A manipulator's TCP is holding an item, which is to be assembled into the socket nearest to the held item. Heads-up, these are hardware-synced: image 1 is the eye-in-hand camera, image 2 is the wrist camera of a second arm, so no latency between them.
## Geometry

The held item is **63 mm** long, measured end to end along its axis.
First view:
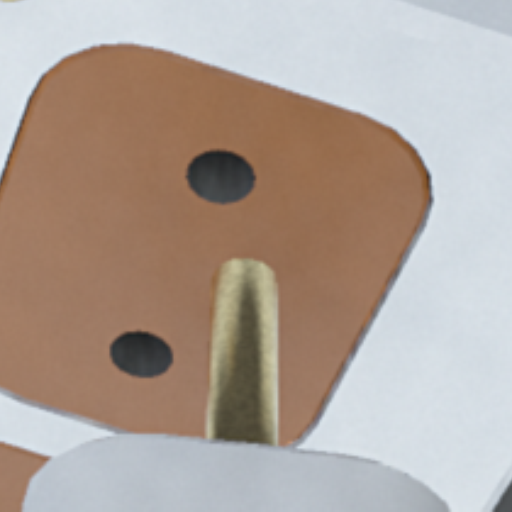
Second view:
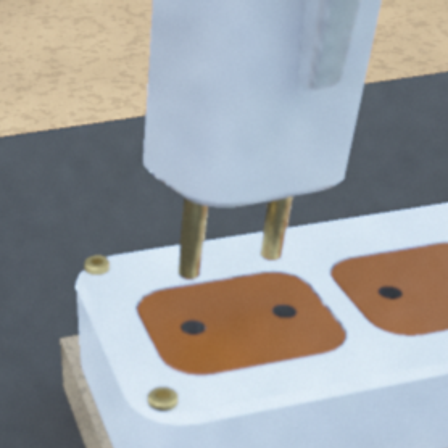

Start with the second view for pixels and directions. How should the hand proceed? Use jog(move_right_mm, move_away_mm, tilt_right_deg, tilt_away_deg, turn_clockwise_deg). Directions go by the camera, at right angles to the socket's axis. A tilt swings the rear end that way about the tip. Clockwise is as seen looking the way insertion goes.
jog(2.7, -3.5, -2, -5, 13)
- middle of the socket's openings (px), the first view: x=179, y=269
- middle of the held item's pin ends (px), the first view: x=231, y=368
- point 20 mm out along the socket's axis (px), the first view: x=153, y=477
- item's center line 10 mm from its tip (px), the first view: x=228, y=490
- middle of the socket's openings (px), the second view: x=239, y=319
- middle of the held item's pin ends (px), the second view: x=230, y=266
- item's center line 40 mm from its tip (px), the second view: x=261, y=35
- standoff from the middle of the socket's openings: 9.3 mm
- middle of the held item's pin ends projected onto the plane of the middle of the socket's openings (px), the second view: x=226, y=308
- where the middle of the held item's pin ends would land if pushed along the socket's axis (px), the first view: x=238, y=277
